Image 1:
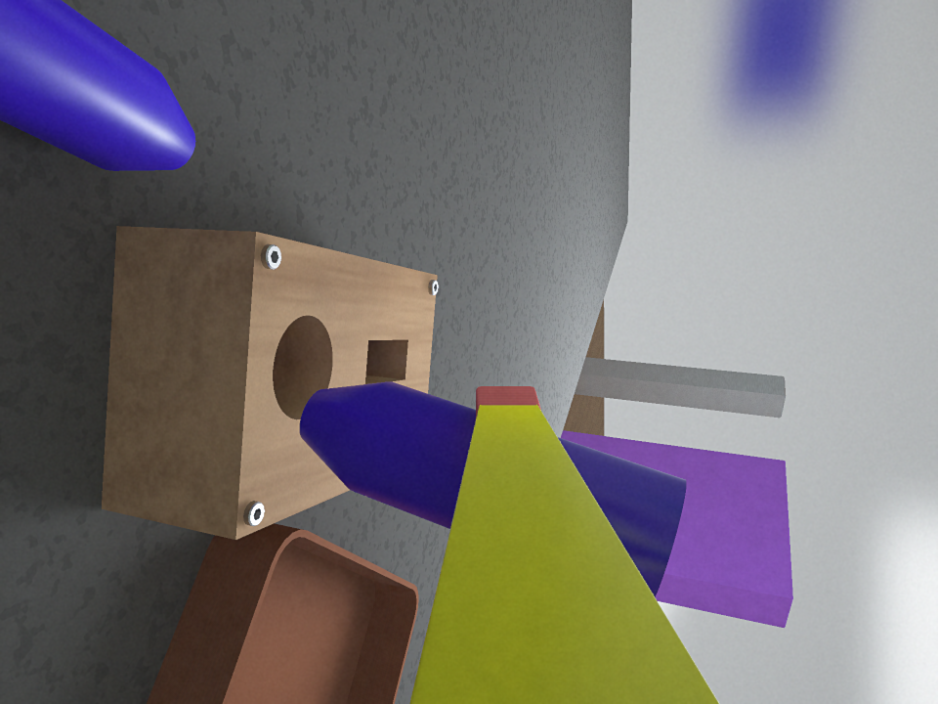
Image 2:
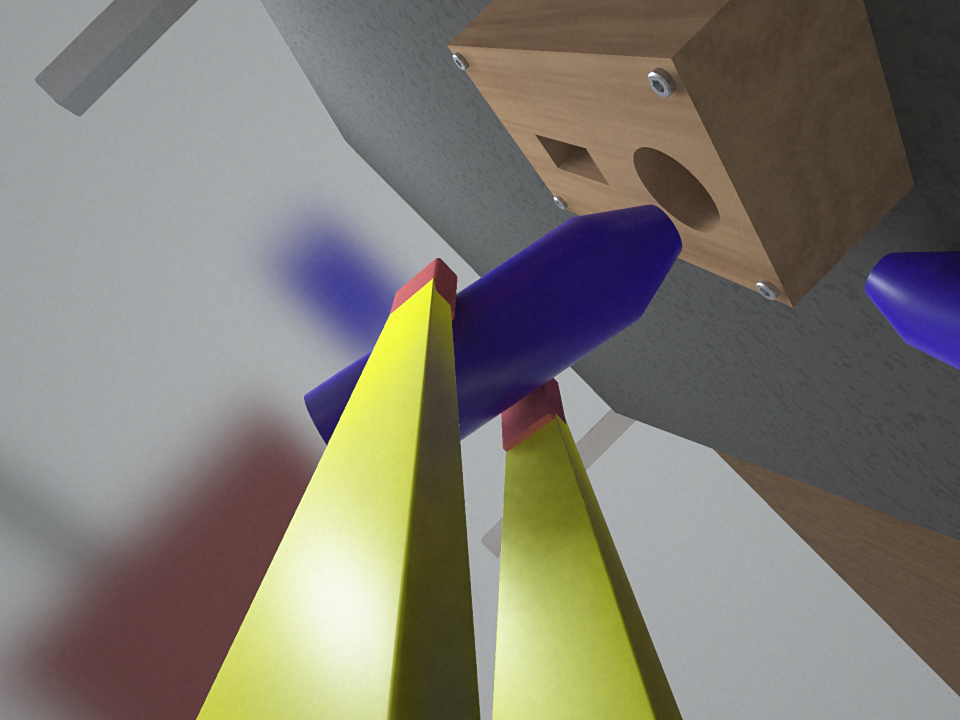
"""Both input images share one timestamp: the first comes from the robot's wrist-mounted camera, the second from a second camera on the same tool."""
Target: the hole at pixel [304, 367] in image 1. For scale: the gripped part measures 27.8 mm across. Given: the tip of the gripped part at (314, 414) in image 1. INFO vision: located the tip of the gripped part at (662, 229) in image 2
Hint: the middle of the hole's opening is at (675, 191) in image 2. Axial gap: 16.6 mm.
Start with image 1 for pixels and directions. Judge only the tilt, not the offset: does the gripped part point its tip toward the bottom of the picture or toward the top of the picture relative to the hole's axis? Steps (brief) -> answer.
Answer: Tip at (314, 414)
50 mm back along its center line: (501, 482)
If it were straight, that would be at (506, 442)
The difference has a component of 41.0 px toward the bottom of the picture
At about 4.44 px/mm, that's 41.0 / 4.44 = 9.2 mm
Its tail end leans asin(9.2 / 50) = 11° that way, so its tip points toward the top of the picture
Answer: up

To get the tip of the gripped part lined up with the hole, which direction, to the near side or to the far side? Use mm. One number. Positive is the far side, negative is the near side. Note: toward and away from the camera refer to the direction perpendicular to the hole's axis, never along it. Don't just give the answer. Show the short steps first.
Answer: Image 1: tip at (314, 414), hole at (304, 367)
Image 2: tip at (662, 229), hole at (675, 191)
Let g be the gap along the axis, d the offset away from image 1's camera, and s the offset downward in image 1
s ≈ 12.1 mm
In image 1 it looks 3.9 mm out along the axis: 0.84 g + 0.54 d - 0.02 s = 3.9
In image 2 it looks 4.2 mm across the axis (down is positive): -0.71 d - 0.71 s = 4.2
Solving: g = 16.5 mm, d = -18.0 mm
Answer: 18.0

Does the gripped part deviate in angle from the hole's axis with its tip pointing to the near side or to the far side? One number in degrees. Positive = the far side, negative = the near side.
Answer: -5

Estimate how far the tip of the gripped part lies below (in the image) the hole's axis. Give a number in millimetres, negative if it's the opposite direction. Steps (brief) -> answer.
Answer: Tip at (314, 414), hole at (304, 367)
Gap along the axis ≈ 16.6 mm
Pushed straight in, it lands at (259, 406)
Its miss has a component of 44.8 px toward the bottom of the picture
Scale that way ≈ 3.69 px/mm
Offset = 44.8 / 3.69 = 12.1 mm
Answer: 12.1

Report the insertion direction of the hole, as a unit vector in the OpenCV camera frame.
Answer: [-0.94, -0.09, 0.33]

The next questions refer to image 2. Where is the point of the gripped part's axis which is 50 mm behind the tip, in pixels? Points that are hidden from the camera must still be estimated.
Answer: (483, 350)

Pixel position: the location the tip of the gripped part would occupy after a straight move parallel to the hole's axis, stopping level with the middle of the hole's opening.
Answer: (714, 178)

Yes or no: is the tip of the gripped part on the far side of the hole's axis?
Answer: no

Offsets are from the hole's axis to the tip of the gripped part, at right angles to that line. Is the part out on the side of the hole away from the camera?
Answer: No

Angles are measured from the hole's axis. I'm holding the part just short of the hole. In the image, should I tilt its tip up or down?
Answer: Up
